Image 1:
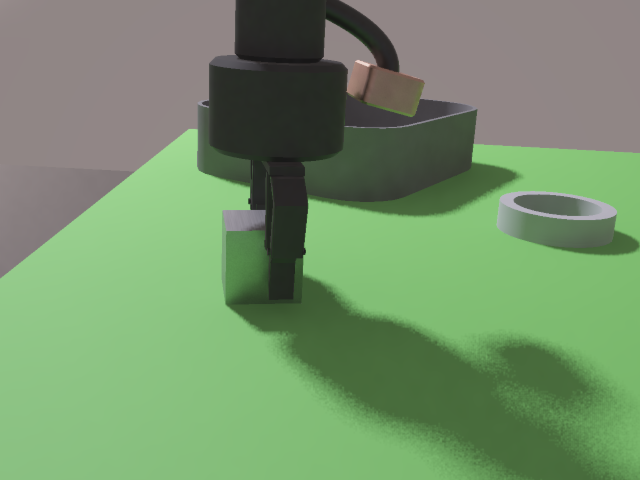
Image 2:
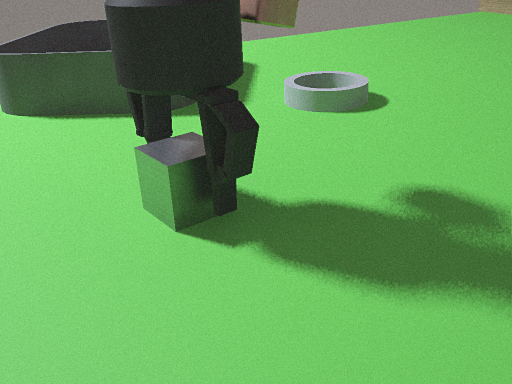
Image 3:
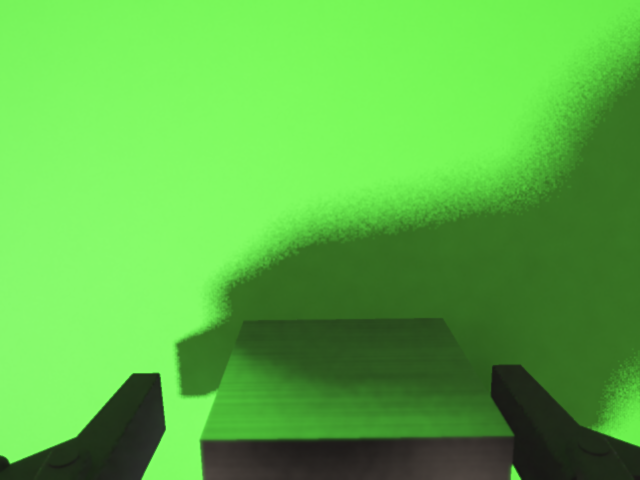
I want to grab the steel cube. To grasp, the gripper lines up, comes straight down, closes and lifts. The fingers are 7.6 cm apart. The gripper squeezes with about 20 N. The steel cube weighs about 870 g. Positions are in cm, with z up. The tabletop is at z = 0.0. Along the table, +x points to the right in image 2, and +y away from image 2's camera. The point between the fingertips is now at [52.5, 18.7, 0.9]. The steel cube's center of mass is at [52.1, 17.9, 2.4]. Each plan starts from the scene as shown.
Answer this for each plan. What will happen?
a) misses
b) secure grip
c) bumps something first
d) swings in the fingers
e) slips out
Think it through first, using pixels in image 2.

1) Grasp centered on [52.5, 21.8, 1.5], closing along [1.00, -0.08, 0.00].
Open fingertips: [149, 169] and [243, 169]
Their height above the table: 1.5 cm
Way in: clear.
The fingers overlap it by 3.3 cm from their tips.
They meet a corner or a slope.
That's too steep for friction to hold.
Answer: e

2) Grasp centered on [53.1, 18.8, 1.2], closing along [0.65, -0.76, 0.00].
Open fingertips: [173, 173] and [232, 204]
Their height above the table: 1.2 cm
Way in: clear.
The fingers overlap it by 3.6 cm from their tips.
Width at the pads: 4.8 cm
Once gripped, the pads press on it head-on.
Weight: about 870 g
Center of mass: [184, 179], 1.3 cm horizontally from the middle of where it's gripped
The pads can hold that.
Answer: b
